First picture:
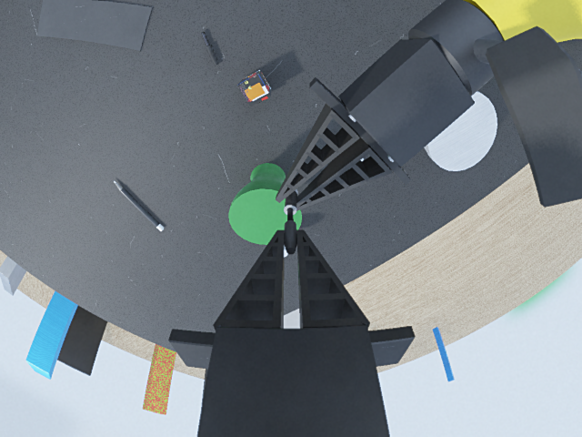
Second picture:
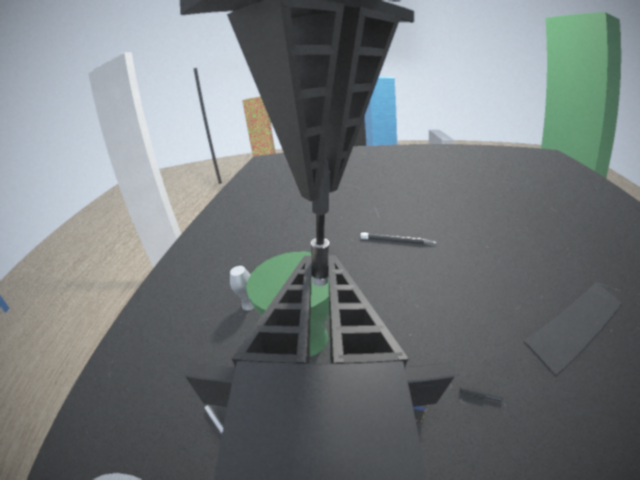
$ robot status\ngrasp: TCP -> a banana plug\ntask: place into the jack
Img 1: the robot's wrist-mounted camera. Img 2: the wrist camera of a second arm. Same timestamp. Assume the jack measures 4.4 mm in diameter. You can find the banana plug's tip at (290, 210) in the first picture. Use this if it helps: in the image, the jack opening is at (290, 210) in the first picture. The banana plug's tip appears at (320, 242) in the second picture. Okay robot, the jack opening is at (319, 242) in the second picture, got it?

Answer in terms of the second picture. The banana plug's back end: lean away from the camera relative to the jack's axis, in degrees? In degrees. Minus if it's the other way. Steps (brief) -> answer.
Leading end at (320, 242)
30 mm back along its center line: (320, 185)
If it were straight, that would be at (320, 182)
The difference has a component of 2.5 px toward the camera
At about 0.87 px/mm, that's 2.5 / 0.87 = 2.9 mm
Its back end leans asin(2.9 / 30) = 6° that way, so its leading end points away from the camera
So: -6
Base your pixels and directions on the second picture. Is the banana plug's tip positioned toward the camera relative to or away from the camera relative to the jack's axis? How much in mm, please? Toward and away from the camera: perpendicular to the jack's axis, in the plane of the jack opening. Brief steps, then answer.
The second picture: leading end at (320, 242), jack at (319, 242)
The first picture: leading end at (290, 210), jack at (290, 210)
Let g be the gap along the axis, d the offset away from the second picture's camera, and s the offset to the right in the second picture
s ≈ 0.1 mm
In the second picture it looks 0.1 mm out along the axis: 0.84 g + 0.55 d = 0.1
In the first picture it looks 0.0 mm across the axis (right is positive): -0.6 d - 0.8 s = 0.0
Solving: g = 0.2 mm, d = -0.1 mm
So: Toward, 0.1 mm
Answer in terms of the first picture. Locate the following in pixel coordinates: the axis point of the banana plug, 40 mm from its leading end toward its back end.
(290, 248)
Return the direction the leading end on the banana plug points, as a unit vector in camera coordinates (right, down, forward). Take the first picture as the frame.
[-0.01, -0.53, 0.85]
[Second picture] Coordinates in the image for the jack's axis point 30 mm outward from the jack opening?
(319, 183)
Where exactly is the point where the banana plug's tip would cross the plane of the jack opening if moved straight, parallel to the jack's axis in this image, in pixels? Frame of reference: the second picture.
(320, 242)
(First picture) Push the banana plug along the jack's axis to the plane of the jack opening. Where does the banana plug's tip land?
(290, 210)
